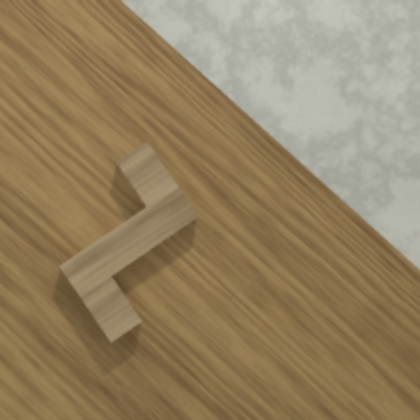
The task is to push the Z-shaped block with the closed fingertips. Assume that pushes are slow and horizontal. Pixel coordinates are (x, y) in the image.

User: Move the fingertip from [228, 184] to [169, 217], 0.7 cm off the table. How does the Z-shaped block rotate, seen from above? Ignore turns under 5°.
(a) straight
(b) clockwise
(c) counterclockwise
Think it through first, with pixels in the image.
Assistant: In the image, it goes mostly left.
The center of mass is at [129, 241].
The push's line passes through the center of mass.
Pushing left, through the center of mass, slides it with almost no turn.
Answer: a
